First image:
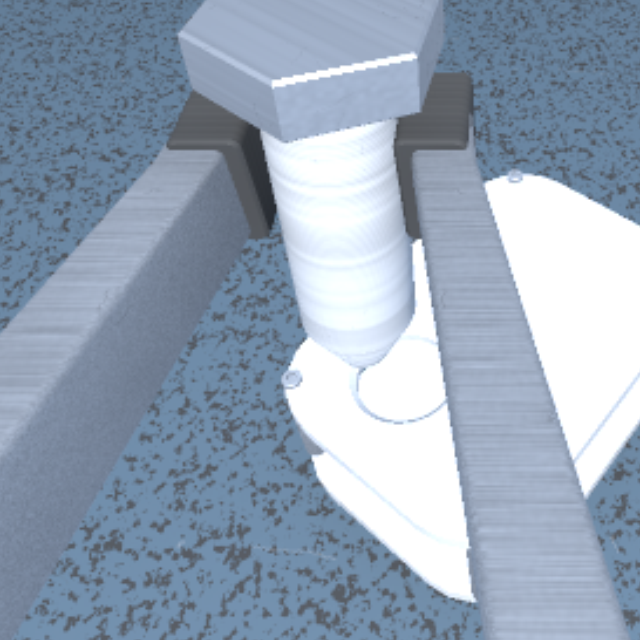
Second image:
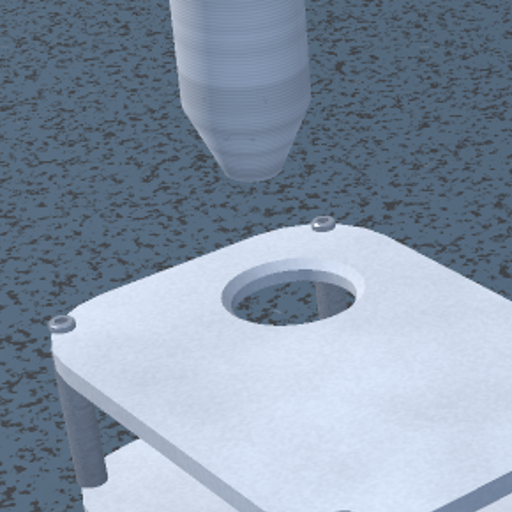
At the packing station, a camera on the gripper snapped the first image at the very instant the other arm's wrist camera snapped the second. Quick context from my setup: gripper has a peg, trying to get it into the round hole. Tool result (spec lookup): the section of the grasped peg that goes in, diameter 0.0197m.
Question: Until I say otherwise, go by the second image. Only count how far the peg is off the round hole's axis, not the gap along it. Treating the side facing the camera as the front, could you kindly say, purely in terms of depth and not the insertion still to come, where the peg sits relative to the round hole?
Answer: Behind it
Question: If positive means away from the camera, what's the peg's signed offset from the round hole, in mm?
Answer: +6.7 mm
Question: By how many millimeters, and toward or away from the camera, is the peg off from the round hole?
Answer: 6.7 mm away from the camera.
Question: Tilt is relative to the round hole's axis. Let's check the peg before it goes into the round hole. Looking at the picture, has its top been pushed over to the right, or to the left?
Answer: Right
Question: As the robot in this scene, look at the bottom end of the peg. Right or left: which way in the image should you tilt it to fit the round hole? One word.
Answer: right
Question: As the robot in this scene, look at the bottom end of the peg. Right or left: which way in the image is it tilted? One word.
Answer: left
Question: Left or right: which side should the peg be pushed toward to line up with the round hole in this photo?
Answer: right
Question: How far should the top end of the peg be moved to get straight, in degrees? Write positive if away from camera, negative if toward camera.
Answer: +3.6°
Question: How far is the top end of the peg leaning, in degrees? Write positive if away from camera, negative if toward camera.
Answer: -3.6°
